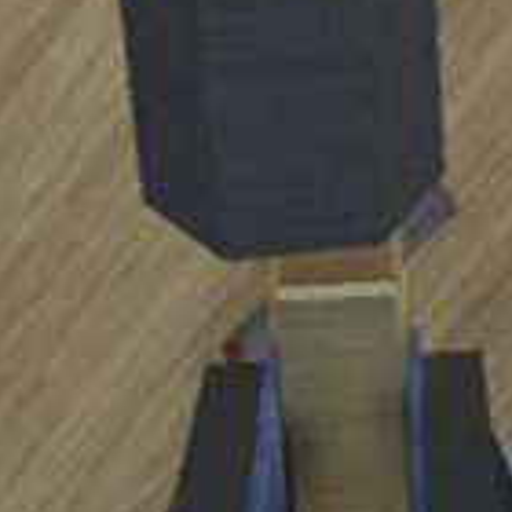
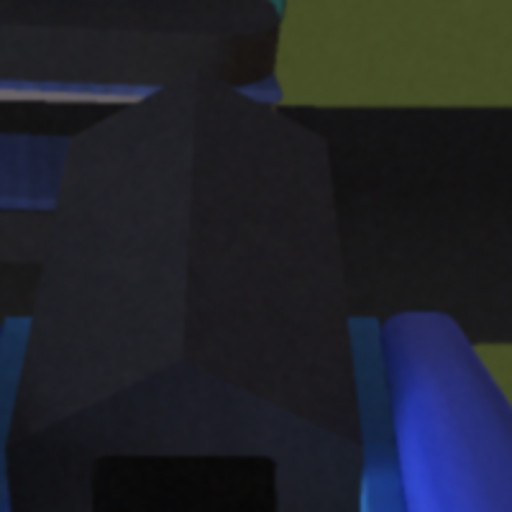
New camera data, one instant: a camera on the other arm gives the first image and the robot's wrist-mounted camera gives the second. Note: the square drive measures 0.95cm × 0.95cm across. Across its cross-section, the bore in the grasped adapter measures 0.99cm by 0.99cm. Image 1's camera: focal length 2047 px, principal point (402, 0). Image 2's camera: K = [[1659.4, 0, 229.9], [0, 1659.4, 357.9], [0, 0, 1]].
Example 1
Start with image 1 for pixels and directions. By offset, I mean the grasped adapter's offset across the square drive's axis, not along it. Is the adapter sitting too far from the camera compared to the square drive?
No

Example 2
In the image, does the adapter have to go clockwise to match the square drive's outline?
Yes.

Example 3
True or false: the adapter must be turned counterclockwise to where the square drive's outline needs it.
False

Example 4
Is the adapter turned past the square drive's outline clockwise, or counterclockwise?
counterclockwise

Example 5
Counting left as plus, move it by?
-2.5 mm

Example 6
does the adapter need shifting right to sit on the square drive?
yes
